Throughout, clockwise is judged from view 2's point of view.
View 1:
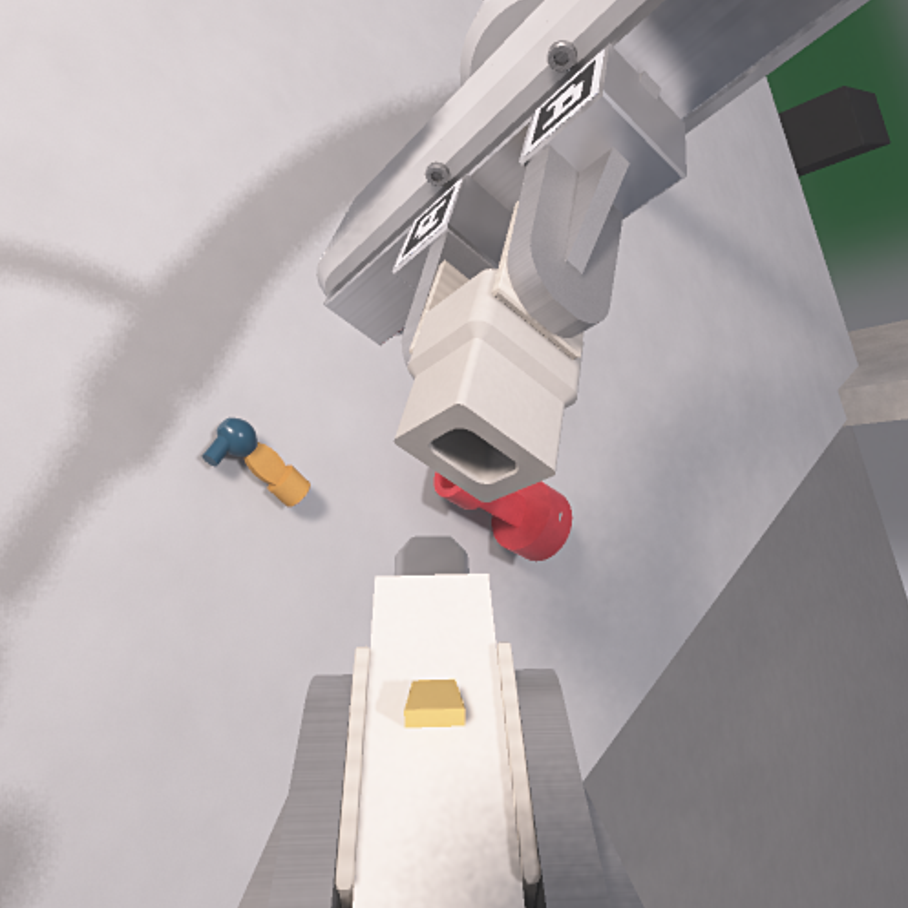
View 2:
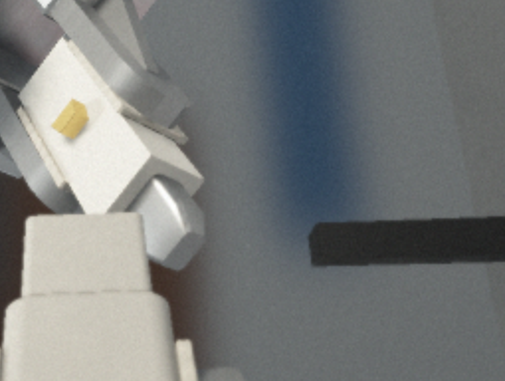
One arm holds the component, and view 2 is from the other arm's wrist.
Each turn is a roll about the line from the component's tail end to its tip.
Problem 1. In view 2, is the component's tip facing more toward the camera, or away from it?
Toward
